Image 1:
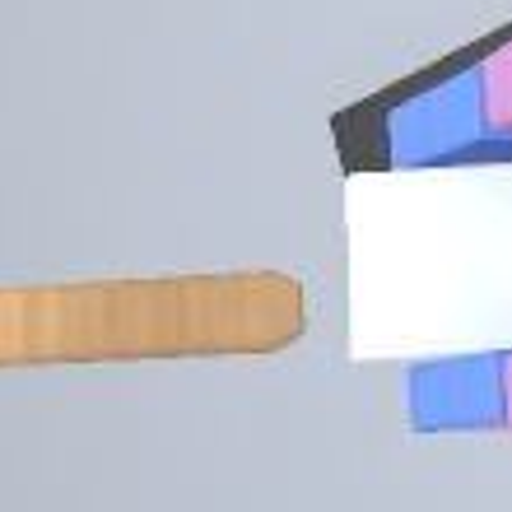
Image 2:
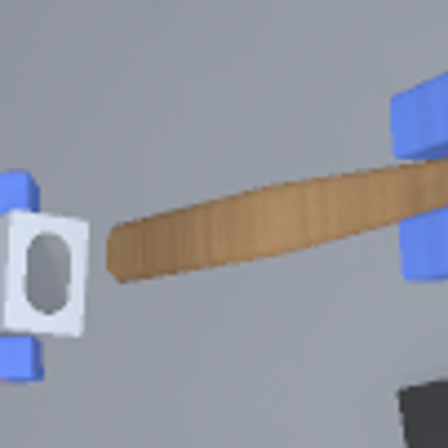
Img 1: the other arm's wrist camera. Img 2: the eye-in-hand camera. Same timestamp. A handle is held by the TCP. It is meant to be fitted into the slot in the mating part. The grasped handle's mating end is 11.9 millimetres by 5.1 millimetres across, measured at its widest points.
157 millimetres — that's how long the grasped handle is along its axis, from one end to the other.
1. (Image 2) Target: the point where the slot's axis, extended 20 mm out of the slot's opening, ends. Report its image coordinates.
[88, 263]
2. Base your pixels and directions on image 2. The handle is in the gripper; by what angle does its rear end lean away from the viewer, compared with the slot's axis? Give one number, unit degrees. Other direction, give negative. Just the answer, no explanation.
3
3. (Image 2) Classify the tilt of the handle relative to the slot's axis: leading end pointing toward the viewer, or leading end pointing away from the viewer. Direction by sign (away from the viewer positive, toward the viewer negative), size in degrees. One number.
-3
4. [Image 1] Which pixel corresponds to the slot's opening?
[350, 272]
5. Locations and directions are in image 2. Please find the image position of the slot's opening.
[48, 273]
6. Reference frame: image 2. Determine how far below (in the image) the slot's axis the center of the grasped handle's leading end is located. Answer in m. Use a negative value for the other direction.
0.000
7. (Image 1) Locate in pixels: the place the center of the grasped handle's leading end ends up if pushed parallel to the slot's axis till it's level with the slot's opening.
[353, 306]
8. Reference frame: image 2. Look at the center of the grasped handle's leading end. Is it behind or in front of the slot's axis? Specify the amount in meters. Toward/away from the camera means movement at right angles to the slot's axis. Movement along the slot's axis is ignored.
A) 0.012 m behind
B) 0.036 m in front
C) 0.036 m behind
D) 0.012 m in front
A
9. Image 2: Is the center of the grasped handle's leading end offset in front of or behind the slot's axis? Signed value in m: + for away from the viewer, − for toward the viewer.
0.012
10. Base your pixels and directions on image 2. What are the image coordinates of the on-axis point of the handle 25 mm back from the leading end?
[175, 242]
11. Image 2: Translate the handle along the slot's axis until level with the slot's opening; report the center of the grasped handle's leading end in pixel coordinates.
[97, 259]
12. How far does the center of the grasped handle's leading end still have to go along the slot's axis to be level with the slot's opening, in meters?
0.007 m
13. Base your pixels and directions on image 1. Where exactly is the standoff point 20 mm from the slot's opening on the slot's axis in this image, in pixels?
[206, 281]
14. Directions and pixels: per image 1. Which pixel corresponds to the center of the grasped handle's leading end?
[302, 309]
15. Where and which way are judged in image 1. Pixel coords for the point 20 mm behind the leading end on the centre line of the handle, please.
[168, 317]
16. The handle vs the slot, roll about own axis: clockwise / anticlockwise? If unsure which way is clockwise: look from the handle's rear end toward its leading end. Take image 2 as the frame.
anticlockwise
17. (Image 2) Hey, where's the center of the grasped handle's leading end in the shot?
[112, 255]
